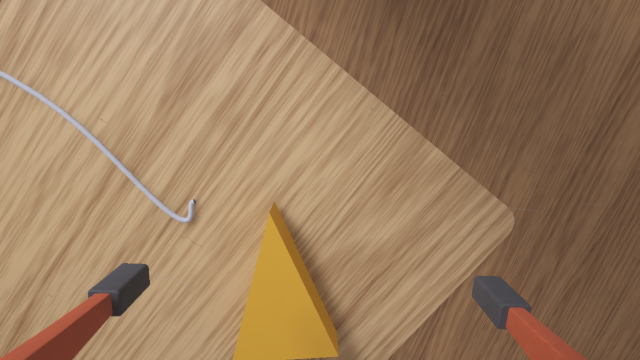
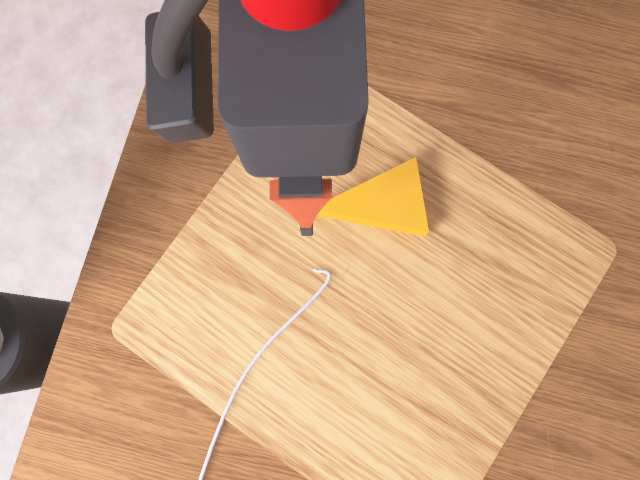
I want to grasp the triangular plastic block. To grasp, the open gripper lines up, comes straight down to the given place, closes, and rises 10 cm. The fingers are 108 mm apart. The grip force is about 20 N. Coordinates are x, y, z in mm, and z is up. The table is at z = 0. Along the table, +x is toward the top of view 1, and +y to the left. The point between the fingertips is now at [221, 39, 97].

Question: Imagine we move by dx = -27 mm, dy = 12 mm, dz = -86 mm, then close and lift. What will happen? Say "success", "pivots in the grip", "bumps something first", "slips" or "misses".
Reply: success

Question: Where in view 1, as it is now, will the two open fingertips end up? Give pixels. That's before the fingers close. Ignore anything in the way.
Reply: [205, 245] and [383, 251]

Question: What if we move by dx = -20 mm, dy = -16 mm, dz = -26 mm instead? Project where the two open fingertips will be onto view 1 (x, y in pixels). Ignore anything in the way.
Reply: [224, 286] and [478, 295]

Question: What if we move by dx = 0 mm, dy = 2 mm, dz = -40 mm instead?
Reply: [188, 230] and [427, 239]

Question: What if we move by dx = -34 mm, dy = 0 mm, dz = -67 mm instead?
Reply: [217, 270] and [411, 277]

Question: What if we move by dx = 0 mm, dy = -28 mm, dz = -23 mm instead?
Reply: [247, 245] and [514, 255]

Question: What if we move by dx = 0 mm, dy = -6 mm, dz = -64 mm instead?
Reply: [223, 213] and [429, 220]

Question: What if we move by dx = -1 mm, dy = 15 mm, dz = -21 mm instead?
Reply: [139, 249] and [412, 259]

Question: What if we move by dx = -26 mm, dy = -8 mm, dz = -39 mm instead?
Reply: [216, 284] and [447, 292]
